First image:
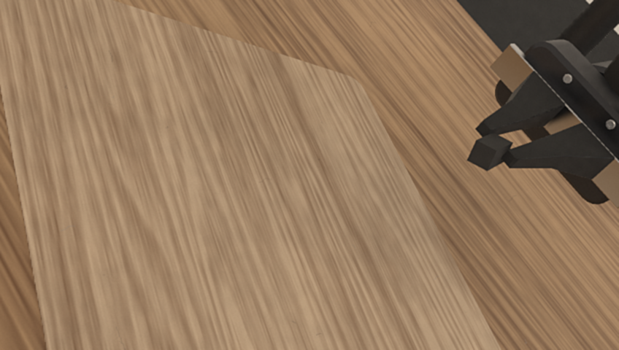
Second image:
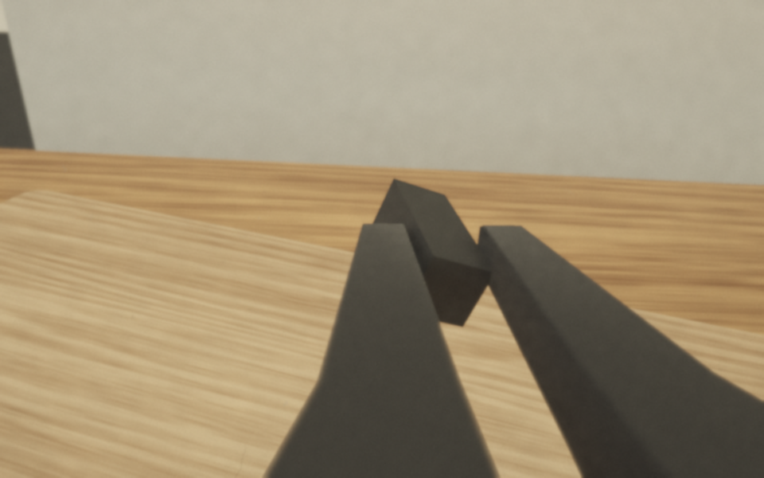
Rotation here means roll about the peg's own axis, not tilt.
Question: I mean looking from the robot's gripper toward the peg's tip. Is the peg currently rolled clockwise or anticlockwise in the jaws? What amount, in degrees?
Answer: 20 deg clockwise
